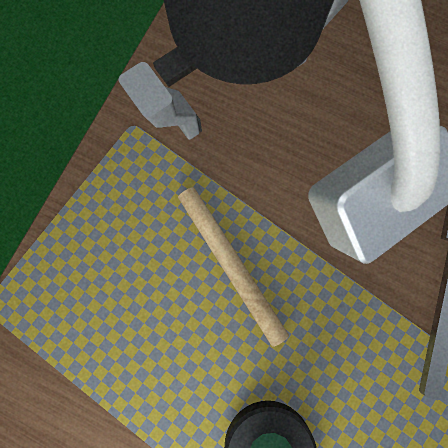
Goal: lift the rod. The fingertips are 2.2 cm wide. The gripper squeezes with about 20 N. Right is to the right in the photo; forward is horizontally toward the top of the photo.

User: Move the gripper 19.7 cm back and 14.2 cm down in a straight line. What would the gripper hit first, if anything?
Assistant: The rod
